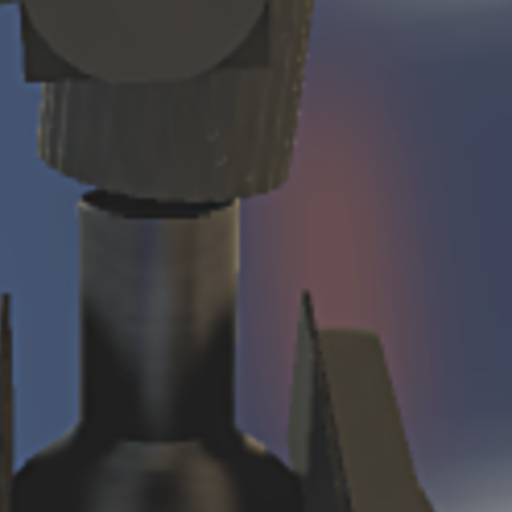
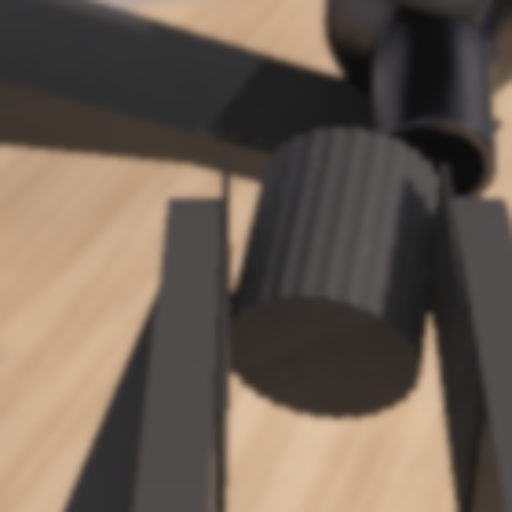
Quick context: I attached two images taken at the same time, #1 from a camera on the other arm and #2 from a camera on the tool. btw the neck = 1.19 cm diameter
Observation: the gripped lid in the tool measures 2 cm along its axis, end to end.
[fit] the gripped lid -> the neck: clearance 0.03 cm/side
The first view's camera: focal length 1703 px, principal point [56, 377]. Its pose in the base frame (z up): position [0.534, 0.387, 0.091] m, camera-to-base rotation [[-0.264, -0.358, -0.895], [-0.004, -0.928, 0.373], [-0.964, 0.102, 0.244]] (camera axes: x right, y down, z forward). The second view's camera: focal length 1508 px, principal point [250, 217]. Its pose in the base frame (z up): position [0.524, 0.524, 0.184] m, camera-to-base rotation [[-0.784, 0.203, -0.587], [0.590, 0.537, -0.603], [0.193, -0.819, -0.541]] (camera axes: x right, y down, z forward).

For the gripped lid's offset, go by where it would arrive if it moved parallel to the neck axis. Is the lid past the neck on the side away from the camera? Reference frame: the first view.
No

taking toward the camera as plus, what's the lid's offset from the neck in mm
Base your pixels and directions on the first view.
+8 mm

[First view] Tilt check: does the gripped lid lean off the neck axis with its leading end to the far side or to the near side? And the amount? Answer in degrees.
far side, 6°

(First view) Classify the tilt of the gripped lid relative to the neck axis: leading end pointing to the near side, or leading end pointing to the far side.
far side

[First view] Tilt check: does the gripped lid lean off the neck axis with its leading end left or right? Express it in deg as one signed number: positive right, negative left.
-6

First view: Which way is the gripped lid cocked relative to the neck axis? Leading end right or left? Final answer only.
left
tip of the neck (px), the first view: [158, 197]
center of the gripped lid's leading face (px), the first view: [162, 159]
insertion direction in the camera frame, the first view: [0.01, 0.95, 0.32]
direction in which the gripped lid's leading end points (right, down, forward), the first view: [-0.08, 0.90, 0.42]
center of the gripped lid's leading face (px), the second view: [352, 194]
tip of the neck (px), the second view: [435, 168]
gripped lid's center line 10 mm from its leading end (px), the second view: [336, 275]
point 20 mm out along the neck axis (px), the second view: [438, 320]
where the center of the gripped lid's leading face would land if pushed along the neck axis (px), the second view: [353, 164]
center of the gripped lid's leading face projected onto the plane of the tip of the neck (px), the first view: [162, 222]
